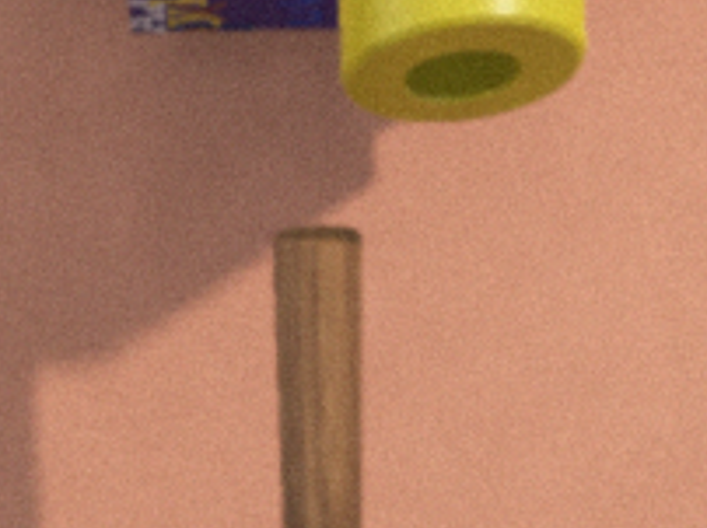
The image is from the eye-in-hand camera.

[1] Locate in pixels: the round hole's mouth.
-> [461, 77]

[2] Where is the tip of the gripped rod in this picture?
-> [316, 232]

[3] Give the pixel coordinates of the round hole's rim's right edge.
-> [519, 72]

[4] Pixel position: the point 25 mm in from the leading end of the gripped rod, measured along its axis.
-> [321, 495]

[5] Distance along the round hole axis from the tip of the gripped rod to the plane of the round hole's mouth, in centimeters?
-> 0.60 cm

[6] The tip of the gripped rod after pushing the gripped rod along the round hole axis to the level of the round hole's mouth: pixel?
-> [314, 163]

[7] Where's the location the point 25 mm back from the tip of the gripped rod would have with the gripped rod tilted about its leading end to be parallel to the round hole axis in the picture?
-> [324, 514]

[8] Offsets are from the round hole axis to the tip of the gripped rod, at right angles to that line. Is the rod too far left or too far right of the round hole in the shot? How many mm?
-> Left, 11.8 mm

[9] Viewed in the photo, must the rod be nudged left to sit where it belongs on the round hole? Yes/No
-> No

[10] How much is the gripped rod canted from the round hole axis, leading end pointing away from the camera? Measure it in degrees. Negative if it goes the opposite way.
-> -26

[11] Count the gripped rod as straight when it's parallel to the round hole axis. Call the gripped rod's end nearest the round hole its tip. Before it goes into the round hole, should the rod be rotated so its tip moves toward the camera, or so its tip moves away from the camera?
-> It should be rotated so its tip moves away from the camera.

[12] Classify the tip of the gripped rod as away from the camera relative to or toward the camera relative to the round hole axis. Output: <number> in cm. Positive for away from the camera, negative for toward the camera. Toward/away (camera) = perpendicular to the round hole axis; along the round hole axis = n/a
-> 1.51

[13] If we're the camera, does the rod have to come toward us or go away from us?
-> toward us

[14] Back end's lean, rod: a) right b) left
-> b

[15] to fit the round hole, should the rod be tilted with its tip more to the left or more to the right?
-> left

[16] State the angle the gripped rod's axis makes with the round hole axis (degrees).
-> 26°
